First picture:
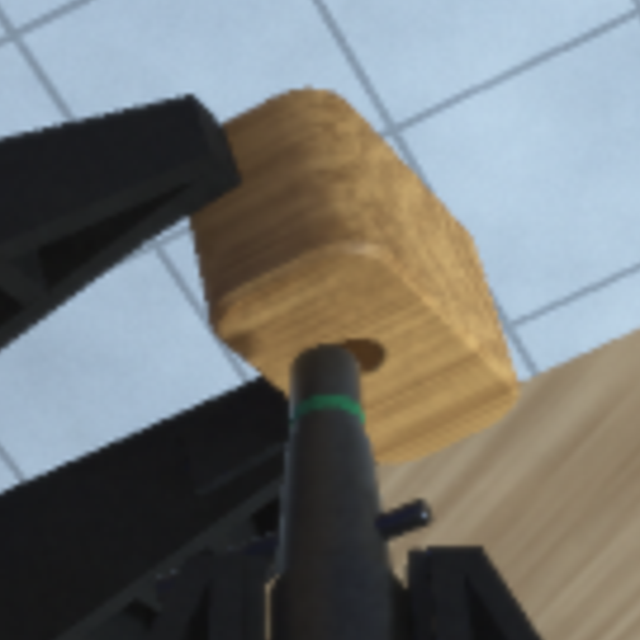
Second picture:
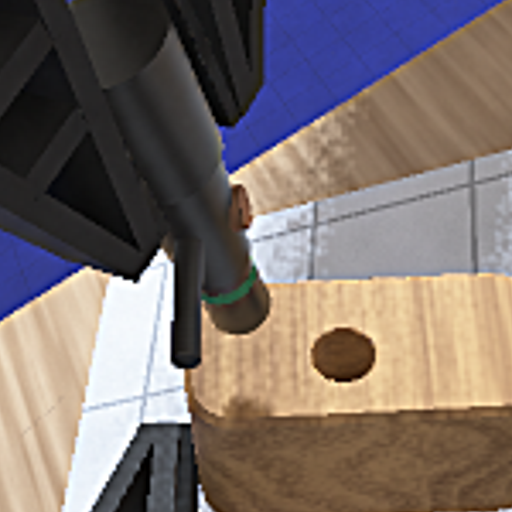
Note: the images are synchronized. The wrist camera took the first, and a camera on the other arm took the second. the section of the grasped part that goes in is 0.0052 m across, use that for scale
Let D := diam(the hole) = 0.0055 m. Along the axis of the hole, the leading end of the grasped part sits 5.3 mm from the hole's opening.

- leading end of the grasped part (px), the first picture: (324, 366)
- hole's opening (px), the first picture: (350, 360)
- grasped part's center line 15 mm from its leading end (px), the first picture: (332, 529)
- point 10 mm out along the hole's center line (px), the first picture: (377, 469)
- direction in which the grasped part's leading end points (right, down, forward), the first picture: [-0.04, -0.65, 0.76]
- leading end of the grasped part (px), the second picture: (242, 311)
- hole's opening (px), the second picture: (343, 354)
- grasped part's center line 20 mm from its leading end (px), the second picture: (166, 164)
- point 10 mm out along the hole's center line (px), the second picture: (341, 281)
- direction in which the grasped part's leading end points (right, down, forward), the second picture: [0.23, 0.62, 0.75]
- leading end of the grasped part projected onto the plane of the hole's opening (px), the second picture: (246, 349)
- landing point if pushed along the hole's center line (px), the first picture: (310, 308)
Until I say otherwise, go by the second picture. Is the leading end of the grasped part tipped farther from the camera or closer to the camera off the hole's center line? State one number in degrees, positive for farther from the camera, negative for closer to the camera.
3
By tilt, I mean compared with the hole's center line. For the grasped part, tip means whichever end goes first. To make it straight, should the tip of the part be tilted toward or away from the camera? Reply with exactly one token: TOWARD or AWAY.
TOWARD
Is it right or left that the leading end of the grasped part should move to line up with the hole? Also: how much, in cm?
0.82 cm right
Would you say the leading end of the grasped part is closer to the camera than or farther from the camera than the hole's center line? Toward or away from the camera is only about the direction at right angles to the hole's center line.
farther
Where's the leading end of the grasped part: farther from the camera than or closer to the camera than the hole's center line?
farther
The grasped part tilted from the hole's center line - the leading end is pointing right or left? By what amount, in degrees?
12° right
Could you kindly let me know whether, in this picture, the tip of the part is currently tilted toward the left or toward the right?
The tip is tilted toward the right.
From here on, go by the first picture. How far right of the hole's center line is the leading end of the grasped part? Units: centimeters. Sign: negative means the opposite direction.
-0.19
